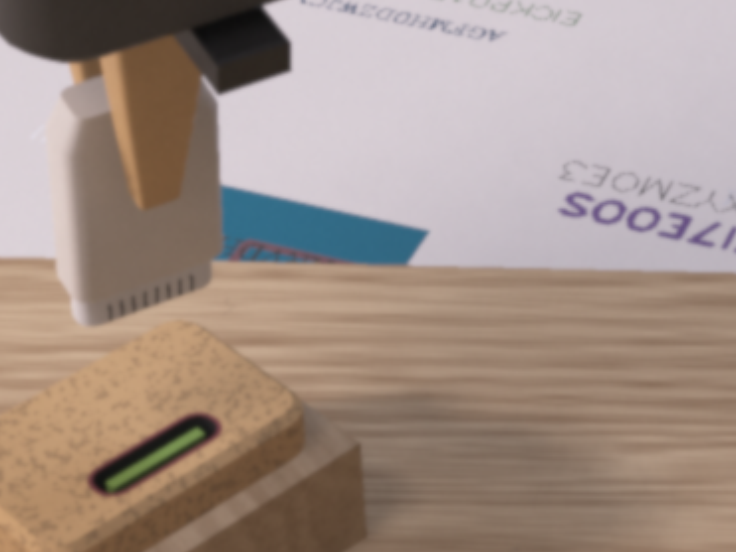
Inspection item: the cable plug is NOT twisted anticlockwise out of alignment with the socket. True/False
True
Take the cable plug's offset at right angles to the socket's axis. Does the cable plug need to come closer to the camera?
Yes.
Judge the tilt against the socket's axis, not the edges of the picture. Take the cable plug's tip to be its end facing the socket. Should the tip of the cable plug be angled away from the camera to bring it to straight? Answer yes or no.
no
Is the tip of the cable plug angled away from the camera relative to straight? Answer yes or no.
yes
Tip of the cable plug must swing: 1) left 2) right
2
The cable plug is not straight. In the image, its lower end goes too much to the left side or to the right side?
left
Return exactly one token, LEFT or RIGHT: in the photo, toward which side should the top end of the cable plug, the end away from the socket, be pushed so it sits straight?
LEFT
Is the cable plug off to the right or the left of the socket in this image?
The right
